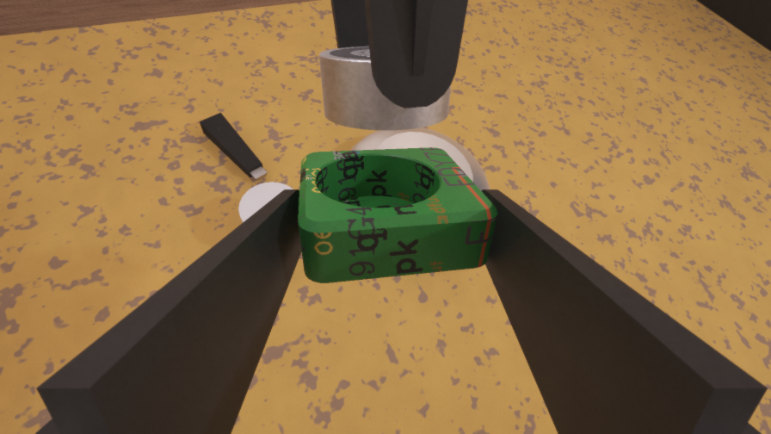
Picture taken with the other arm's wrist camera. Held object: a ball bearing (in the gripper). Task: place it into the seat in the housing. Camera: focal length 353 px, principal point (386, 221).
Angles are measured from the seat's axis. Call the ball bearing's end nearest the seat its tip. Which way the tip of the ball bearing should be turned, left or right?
It should be turned to the left.

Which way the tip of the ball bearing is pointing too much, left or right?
It points too much to the right.

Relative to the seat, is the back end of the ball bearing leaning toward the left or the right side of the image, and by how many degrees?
Toward the left side, 2 degrees

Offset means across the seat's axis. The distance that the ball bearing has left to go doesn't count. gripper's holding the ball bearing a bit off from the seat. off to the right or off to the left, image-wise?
to the right

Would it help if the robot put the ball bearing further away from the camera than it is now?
No

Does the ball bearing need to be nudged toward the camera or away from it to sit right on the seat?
Toward it

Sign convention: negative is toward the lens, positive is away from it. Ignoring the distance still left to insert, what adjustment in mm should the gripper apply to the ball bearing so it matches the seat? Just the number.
-11.0
